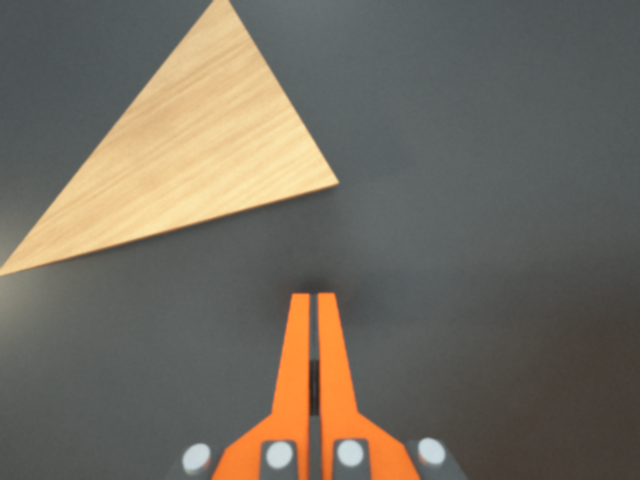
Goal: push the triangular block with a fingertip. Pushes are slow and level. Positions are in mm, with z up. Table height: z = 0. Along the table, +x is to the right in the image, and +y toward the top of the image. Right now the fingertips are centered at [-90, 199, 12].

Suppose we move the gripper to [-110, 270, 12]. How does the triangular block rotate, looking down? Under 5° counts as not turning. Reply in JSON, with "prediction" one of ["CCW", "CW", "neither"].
{"prediction": "CCW"}
